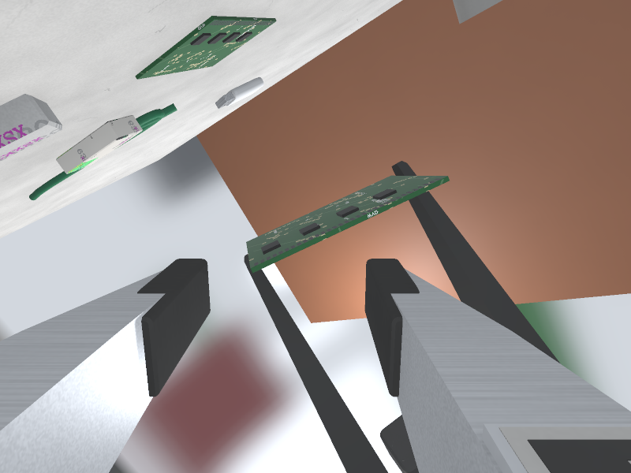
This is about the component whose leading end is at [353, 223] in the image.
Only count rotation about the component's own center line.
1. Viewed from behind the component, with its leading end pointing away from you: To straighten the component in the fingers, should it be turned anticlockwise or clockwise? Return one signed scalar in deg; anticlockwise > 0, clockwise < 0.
-6

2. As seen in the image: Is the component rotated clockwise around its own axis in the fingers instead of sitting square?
yes

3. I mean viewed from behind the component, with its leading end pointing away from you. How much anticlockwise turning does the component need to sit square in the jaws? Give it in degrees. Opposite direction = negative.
-6

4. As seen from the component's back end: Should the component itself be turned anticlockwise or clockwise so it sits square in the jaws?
clockwise
